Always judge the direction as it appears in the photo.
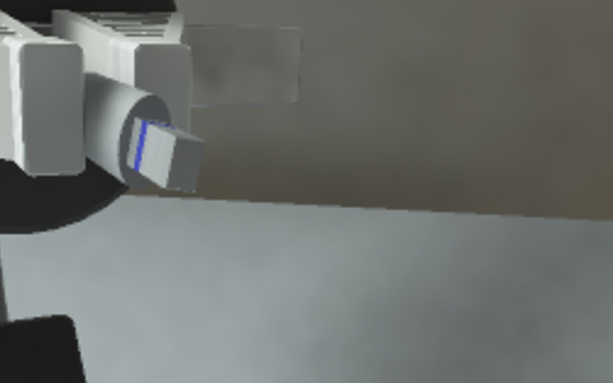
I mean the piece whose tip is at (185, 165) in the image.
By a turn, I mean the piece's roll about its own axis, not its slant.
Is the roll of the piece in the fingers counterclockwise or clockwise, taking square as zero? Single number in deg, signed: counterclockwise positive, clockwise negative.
-11
